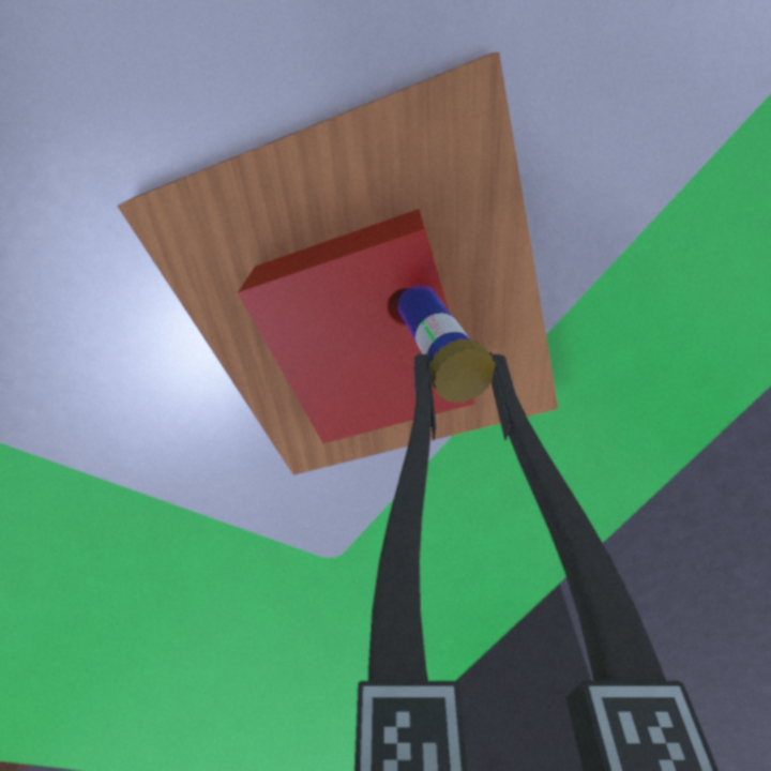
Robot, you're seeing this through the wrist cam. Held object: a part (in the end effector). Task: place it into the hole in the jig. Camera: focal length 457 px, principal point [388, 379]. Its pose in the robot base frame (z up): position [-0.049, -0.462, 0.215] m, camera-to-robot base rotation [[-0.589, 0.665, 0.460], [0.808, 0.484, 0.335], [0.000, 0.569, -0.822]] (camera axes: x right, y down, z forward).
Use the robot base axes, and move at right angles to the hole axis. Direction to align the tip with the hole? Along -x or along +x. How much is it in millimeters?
+x, 6.7 mm
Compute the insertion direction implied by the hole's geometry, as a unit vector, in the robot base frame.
[0.00, 0.00, -1.00]
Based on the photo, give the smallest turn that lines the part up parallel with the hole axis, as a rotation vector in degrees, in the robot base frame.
[11, 7, 0]
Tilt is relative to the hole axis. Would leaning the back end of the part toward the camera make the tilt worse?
No
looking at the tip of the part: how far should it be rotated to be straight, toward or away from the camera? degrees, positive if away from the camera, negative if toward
+2°
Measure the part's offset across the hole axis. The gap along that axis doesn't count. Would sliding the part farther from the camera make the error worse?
No
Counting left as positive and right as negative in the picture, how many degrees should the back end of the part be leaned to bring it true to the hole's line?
13°
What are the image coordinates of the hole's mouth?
[407, 307]
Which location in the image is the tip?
[416, 302]
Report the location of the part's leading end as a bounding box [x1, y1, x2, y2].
[399, 285, 433, 318]
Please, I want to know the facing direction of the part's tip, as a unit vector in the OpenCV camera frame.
[-0.23, -0.56, 0.80]
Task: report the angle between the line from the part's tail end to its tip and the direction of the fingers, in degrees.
16°
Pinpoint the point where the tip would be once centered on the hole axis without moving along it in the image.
[407, 316]
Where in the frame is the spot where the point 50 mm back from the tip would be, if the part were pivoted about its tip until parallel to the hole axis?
[425, 374]
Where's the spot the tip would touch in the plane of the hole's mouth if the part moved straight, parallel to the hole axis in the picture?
[415, 293]
